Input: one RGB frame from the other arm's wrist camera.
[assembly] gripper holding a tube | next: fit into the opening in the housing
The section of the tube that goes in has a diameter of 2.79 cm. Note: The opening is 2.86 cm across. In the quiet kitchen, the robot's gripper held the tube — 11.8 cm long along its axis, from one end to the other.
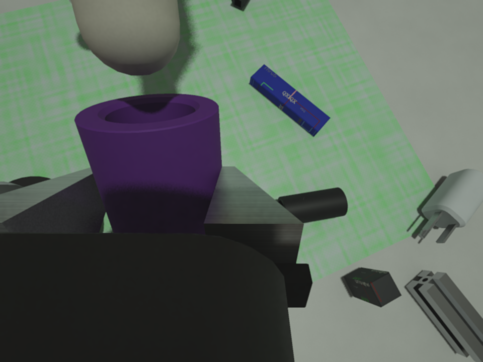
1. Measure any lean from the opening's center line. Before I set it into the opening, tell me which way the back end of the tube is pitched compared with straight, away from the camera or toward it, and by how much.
Away from the camera by 6°
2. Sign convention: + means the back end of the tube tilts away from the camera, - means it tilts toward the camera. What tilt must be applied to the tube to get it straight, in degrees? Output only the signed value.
-6
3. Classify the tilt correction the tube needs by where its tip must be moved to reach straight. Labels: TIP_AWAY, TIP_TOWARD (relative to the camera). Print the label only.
TIP_AWAY
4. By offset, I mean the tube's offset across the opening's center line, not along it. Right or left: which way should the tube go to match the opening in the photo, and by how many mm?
Right, 1.3 mm
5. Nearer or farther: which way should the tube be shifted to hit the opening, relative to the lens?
Nearer
